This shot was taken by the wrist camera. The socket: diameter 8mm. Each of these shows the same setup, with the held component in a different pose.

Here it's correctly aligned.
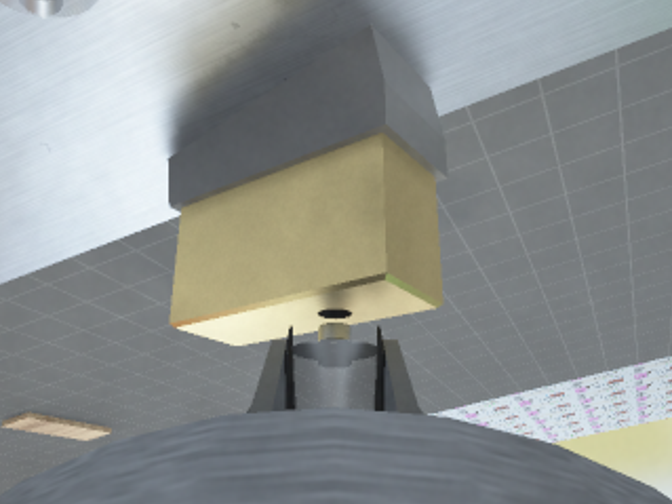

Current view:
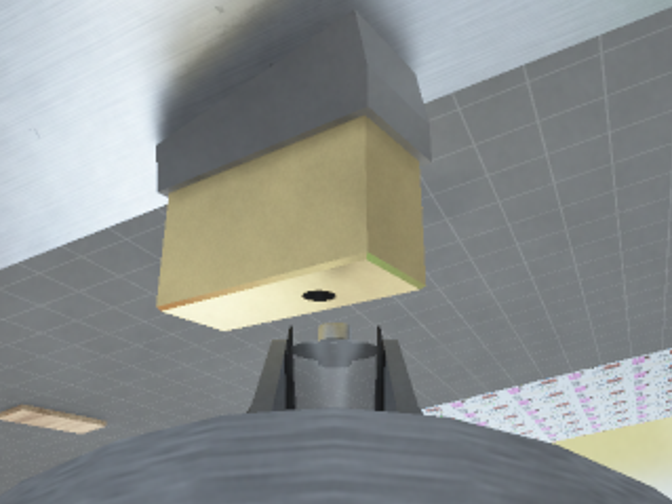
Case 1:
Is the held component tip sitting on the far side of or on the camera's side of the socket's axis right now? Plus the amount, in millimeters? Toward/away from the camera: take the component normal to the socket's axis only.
0.3 mm to the far side
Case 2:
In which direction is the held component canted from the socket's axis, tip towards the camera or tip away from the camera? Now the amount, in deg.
0.0°
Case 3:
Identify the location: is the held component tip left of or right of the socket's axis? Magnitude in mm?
3.7 mm right
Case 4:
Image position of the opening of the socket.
(319, 296)
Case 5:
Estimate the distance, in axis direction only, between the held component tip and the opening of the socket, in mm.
7.2

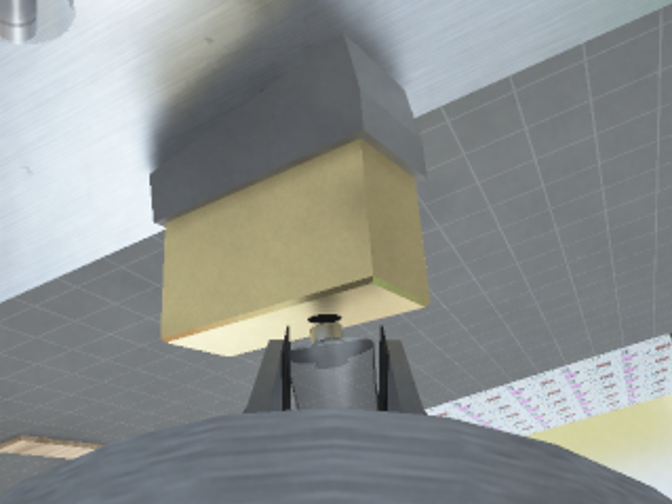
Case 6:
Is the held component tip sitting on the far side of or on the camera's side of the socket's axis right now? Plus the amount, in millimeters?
2.2 mm to the camera's side
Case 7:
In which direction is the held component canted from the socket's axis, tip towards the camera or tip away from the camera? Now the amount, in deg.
0.1° away
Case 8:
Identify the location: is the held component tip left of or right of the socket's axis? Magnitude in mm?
0.2 mm right
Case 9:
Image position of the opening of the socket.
(324, 319)
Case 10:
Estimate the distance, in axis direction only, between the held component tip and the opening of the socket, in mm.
2.6

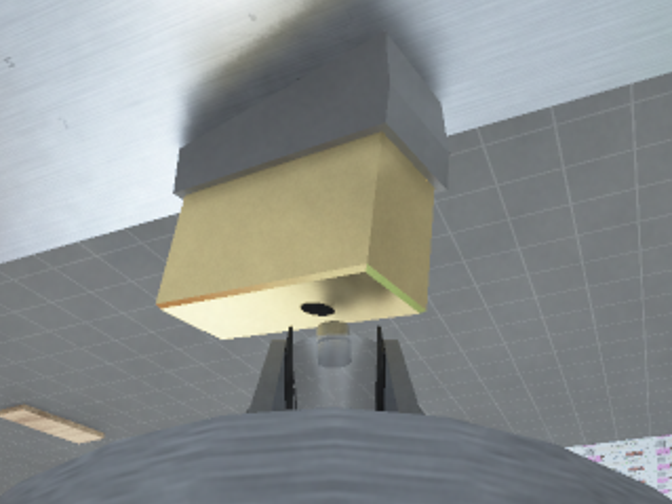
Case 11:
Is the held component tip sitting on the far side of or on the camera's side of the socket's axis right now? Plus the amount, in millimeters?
2.2 mm to the far side
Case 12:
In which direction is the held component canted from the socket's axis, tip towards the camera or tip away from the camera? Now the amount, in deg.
0.9° away
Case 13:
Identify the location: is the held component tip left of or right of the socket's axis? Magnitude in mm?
4.1 mm right
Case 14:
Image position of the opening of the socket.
(317, 309)
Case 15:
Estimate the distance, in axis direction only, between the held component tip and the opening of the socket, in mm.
2.7

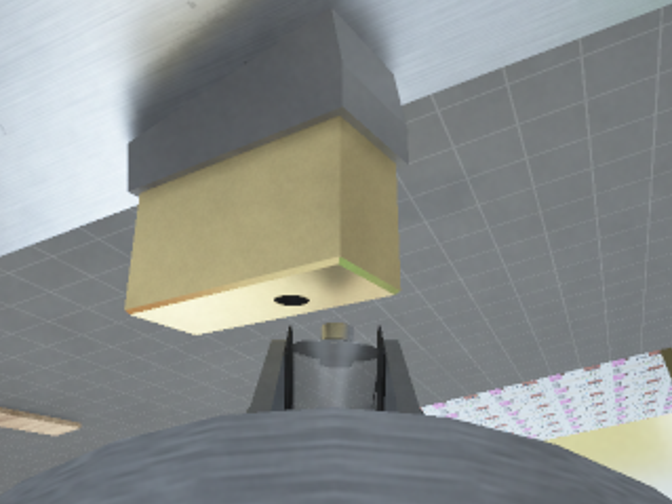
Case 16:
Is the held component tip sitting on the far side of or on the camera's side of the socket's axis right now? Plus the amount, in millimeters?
3.3 mm to the far side
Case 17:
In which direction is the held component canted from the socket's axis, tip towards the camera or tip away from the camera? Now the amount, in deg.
0.1° towards
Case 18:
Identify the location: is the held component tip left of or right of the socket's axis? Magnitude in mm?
10.6 mm right
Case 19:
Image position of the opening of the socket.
(291, 300)
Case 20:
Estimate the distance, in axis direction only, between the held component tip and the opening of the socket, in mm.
5.0

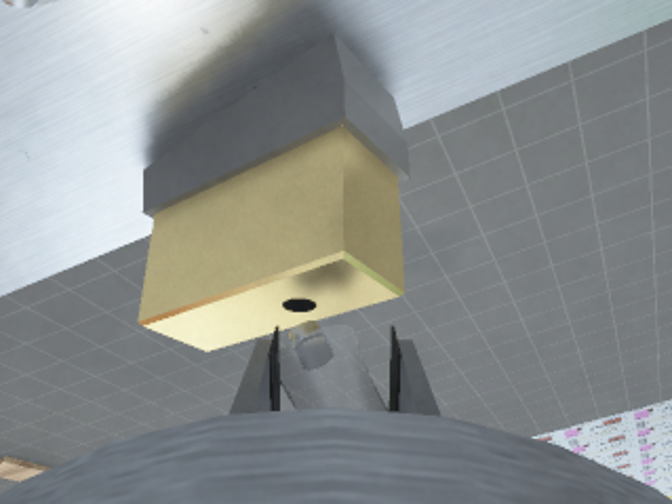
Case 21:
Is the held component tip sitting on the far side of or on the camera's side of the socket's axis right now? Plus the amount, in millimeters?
0.9 mm to the far side
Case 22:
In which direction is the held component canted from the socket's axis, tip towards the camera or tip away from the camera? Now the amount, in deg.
4.0° away
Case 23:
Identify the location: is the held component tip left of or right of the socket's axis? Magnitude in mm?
1.0 mm right
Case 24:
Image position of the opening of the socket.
(299, 305)
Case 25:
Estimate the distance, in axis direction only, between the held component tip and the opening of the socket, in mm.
5.5

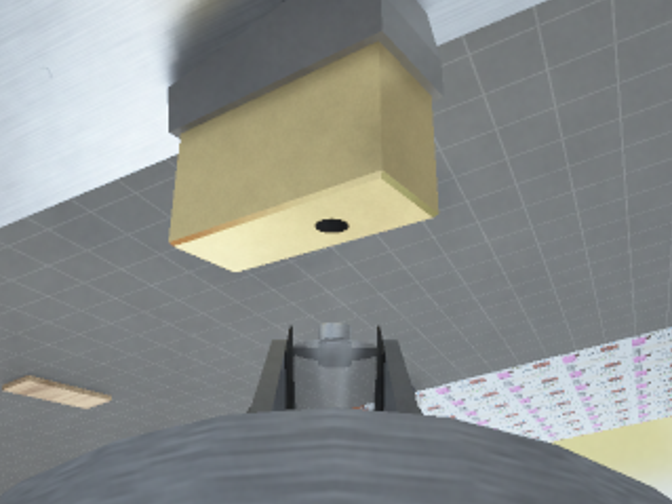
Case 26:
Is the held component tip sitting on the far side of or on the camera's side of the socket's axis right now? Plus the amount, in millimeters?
6.0 mm to the far side
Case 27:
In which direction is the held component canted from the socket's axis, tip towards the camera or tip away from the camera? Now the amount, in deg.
0.3° away
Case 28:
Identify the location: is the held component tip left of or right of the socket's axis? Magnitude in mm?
0.9 mm right
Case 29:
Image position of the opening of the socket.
(331, 226)
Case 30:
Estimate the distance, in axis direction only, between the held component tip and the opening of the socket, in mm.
22.3
